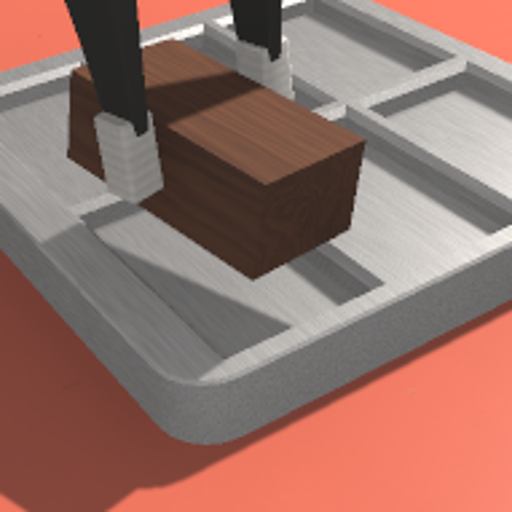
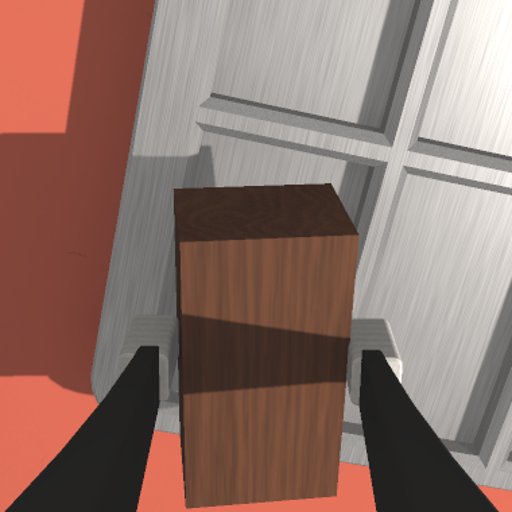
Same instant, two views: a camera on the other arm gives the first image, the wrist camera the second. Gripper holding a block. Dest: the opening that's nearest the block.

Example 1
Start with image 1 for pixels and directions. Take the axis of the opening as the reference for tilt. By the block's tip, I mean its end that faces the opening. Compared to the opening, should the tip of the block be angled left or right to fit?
Right.
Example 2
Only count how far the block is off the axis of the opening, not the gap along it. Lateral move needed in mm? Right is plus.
2 mm
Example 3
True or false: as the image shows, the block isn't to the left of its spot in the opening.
False
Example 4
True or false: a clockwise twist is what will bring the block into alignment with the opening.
True
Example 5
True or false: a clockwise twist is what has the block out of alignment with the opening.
False
